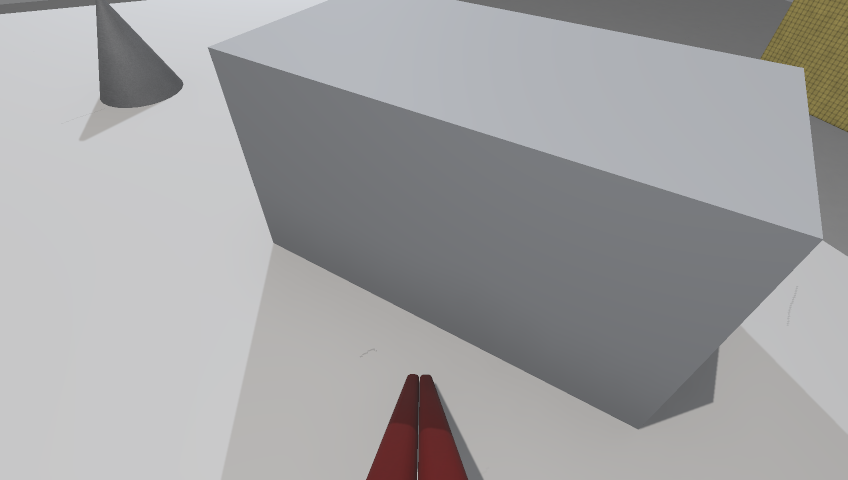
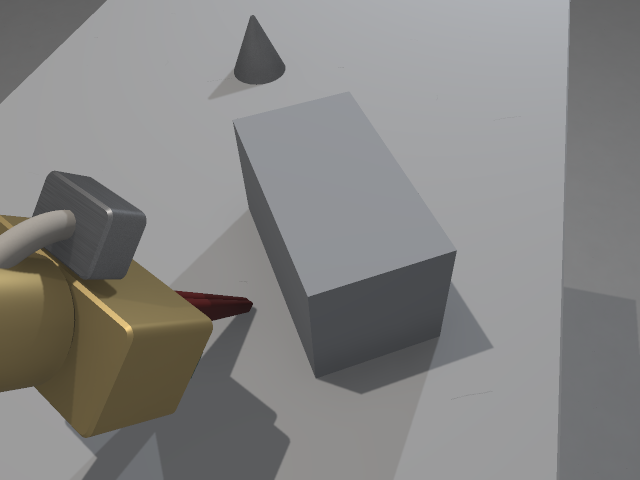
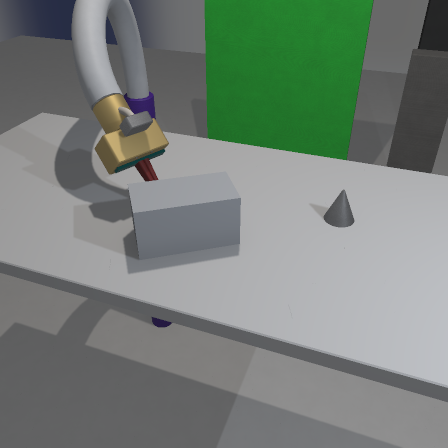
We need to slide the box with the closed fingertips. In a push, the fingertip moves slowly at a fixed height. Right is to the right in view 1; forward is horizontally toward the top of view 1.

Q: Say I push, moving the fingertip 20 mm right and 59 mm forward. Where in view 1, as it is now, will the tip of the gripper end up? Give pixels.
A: (464, 262)

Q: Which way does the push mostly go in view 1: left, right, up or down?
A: up

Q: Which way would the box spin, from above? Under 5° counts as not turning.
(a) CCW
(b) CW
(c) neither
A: c
